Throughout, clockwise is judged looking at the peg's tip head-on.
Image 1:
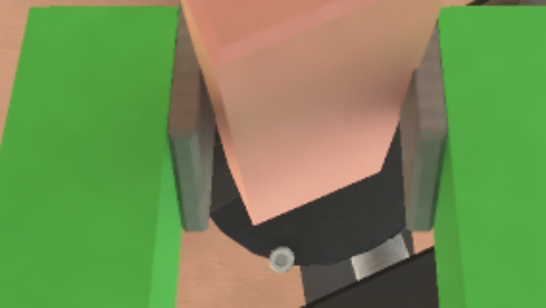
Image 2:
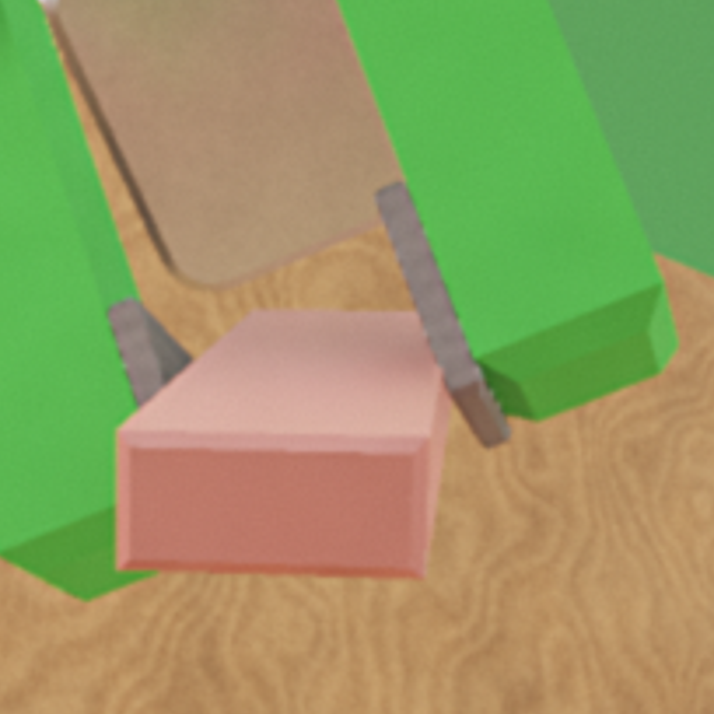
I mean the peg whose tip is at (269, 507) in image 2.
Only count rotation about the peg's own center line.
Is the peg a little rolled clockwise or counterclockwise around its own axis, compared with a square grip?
Clockwise
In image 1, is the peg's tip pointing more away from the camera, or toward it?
Away
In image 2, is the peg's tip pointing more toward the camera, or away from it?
Toward
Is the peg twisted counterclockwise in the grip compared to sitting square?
No
